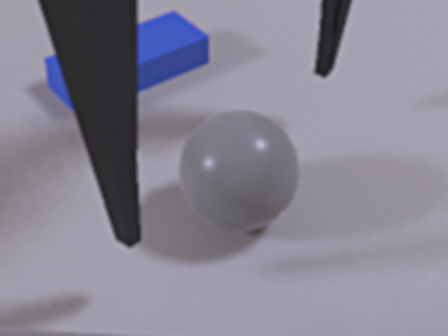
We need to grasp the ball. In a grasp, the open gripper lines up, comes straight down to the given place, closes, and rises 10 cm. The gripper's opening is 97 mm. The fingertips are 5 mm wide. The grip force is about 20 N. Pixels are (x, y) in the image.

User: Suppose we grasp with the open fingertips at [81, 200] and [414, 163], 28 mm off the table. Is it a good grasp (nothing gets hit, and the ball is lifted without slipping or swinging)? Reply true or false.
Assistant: false
